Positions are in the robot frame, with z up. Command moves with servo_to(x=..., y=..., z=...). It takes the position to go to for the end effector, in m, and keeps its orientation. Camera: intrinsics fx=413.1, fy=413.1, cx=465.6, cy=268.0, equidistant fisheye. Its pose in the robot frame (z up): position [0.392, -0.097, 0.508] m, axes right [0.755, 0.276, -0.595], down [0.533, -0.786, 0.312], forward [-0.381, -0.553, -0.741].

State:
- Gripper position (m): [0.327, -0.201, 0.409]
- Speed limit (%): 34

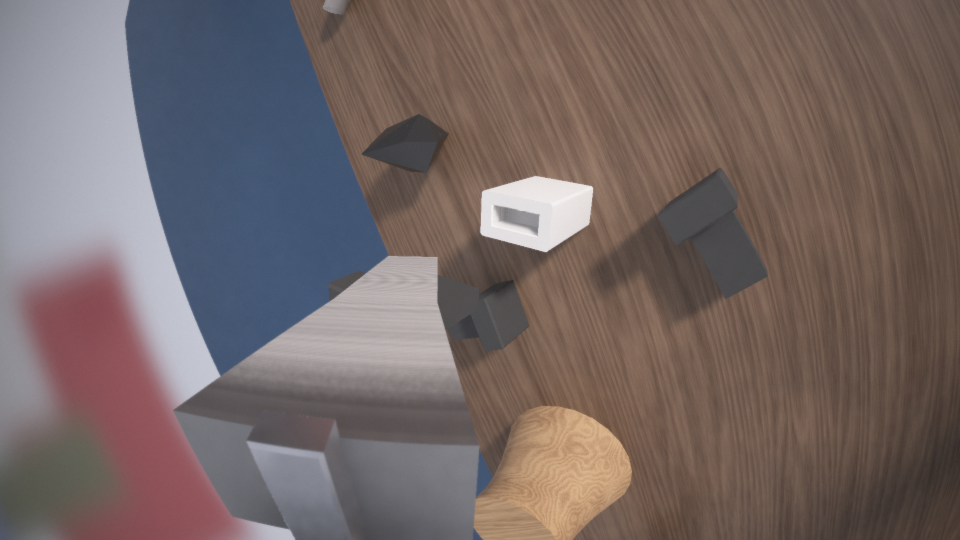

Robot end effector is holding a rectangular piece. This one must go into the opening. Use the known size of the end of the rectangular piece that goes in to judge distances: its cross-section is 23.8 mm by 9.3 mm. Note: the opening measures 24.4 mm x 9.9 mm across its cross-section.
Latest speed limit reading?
34%
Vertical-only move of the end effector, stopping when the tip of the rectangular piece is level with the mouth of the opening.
servo_to(x=0.327, y=-0.201, z=0.372)
